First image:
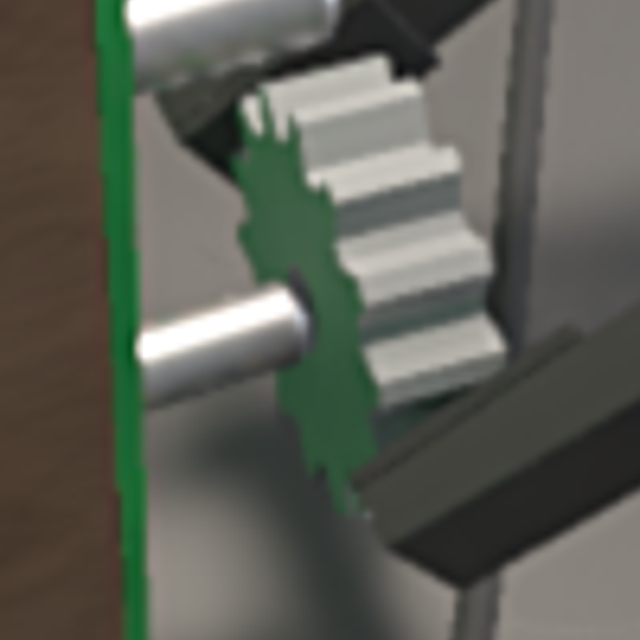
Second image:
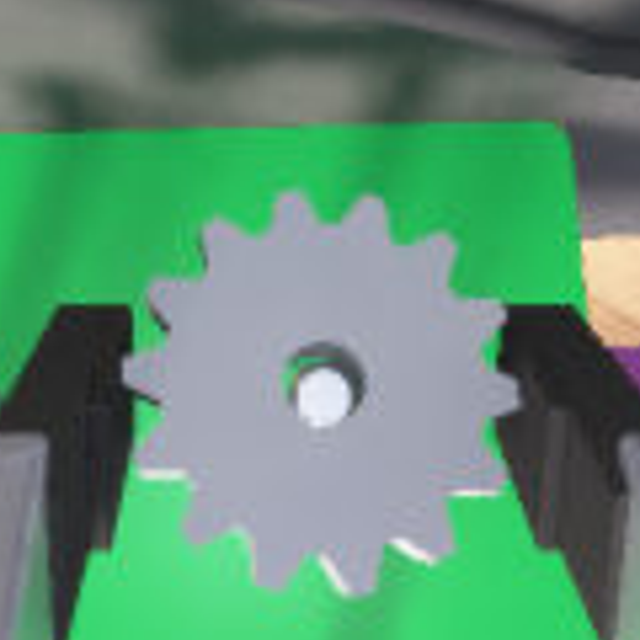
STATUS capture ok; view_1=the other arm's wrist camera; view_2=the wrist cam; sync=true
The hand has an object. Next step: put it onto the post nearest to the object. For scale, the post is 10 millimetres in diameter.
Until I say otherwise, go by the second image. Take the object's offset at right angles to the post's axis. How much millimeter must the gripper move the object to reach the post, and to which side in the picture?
2 mm to the right

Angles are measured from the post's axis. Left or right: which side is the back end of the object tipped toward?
Right

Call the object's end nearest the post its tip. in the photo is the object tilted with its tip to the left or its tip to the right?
left
